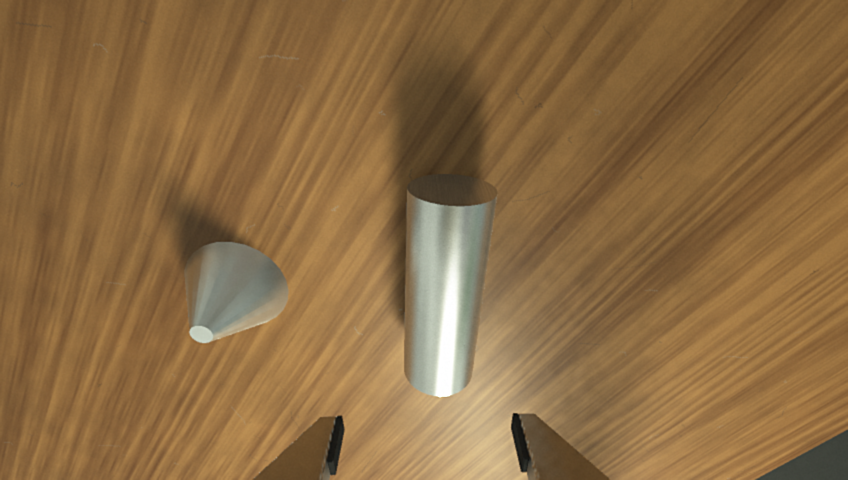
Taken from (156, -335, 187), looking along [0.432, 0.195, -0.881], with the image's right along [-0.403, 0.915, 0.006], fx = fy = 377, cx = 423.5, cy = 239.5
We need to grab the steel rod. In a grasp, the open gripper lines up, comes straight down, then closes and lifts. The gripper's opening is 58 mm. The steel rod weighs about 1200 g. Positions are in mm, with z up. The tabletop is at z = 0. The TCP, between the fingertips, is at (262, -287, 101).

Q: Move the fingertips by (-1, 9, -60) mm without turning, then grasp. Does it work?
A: No.

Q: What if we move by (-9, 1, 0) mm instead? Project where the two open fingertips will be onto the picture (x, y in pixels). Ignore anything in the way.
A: (355, 407) and (527, 405)

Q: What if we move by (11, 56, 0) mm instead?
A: (473, 475) and (623, 473)

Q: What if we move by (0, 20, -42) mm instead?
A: (402, 349) and (529, 347)

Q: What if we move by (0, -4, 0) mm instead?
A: (332, 419) and (501, 416)

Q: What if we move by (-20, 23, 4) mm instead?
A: (428, 415) and (606, 412)

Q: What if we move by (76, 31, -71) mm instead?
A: (374, 404) and (468, 403)

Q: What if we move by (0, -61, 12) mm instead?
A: (132, 403) and (334, 400)
